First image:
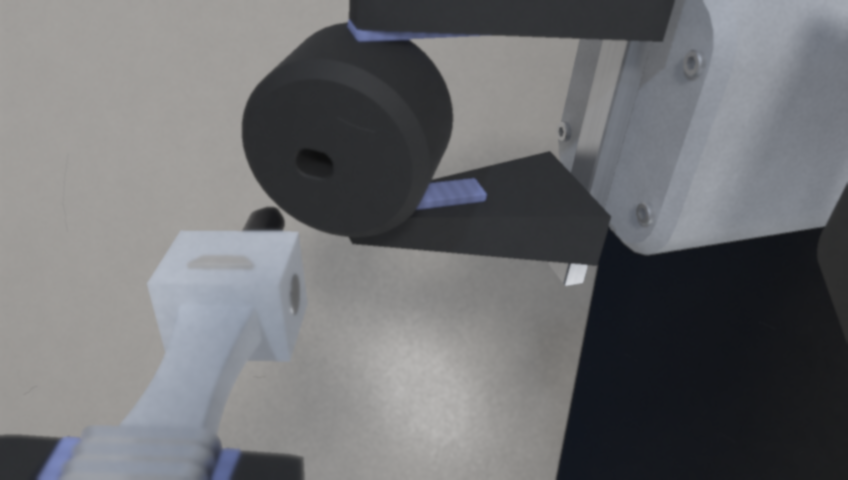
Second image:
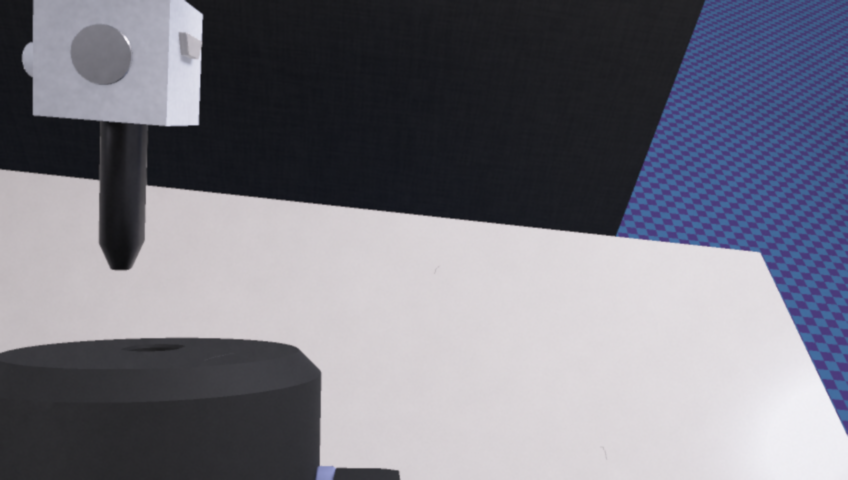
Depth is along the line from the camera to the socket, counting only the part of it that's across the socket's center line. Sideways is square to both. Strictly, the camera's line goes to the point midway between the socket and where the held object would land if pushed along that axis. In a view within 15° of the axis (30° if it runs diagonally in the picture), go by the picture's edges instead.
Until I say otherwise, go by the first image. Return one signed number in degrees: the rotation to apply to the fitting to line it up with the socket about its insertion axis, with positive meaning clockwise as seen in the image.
7
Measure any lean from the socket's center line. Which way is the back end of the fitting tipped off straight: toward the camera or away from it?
The back end is tipped toward the camera.
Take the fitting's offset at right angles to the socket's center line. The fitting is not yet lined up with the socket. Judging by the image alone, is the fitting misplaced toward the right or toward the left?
Toward the left
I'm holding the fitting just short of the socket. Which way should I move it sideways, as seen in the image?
Right.
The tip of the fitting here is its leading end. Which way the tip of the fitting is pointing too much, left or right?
It points too much to the left.
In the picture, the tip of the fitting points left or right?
left
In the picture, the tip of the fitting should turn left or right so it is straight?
right
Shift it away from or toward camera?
Toward
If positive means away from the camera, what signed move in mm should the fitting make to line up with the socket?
-7.1 mm
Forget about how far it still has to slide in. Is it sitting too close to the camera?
No
